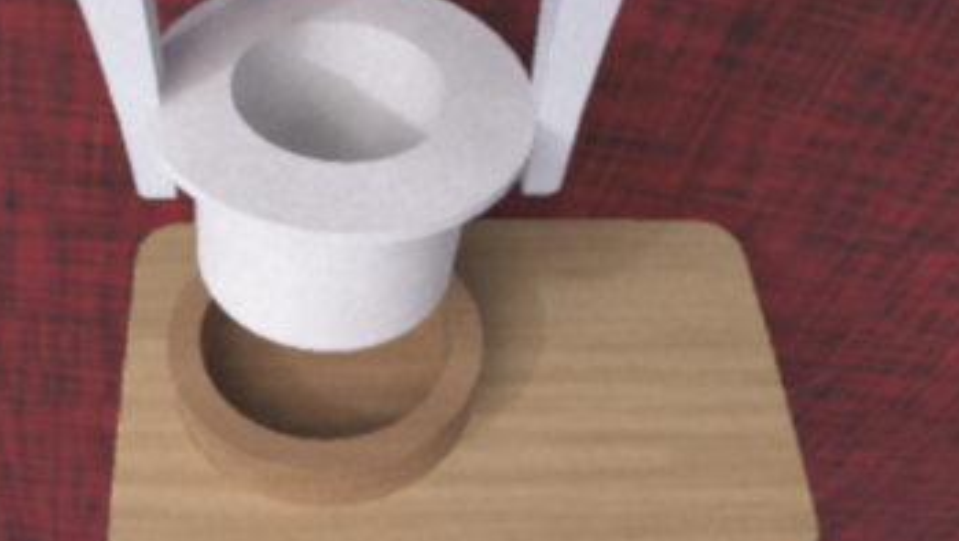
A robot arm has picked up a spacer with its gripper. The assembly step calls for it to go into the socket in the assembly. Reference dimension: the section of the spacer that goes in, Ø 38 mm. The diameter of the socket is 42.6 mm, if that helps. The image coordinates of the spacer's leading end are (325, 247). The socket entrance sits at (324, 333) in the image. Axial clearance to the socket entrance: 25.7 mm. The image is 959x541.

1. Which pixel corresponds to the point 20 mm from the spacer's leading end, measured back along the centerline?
(334, 151)
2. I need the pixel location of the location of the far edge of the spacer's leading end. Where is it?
(324, 159)
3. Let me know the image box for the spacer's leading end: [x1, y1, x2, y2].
[198, 159, 451, 350]
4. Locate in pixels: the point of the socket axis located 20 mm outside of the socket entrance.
(324, 255)
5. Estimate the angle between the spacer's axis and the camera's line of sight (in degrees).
41
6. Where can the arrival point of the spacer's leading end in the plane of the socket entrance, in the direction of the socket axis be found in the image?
(326, 349)
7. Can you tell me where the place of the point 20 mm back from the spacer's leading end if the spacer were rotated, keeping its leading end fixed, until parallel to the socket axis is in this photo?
(324, 151)
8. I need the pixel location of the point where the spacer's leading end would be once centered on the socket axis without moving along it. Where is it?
(324, 230)
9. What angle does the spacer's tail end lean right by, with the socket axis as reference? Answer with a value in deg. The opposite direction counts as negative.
4
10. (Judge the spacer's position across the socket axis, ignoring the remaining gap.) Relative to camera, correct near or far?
Far
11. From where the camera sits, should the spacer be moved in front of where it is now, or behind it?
behind
